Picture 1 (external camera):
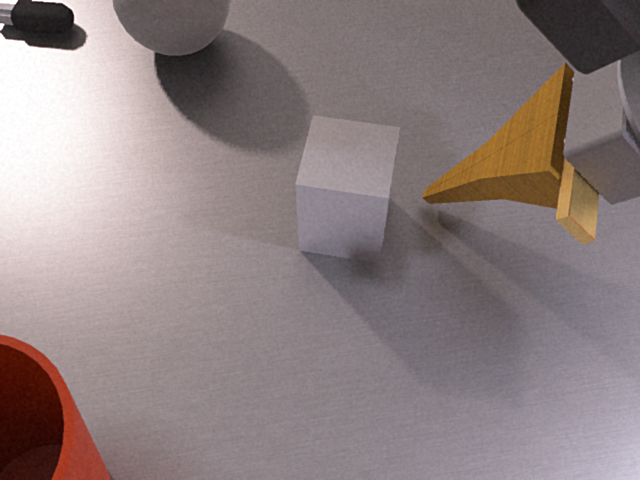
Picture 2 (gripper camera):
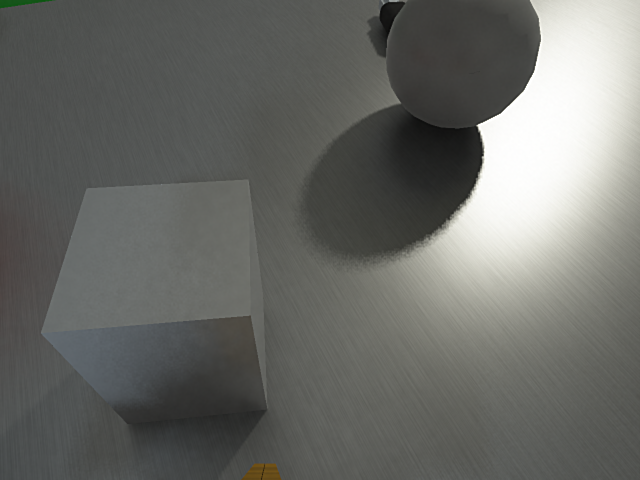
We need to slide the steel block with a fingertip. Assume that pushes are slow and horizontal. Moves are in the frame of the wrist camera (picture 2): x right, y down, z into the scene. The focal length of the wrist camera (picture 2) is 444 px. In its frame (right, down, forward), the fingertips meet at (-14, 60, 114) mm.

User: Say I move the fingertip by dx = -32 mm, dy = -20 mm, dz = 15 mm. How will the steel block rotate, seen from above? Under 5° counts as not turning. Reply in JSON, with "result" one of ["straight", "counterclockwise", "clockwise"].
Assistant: {"result": "clockwise"}

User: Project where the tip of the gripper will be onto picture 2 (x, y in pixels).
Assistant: (161, 376)
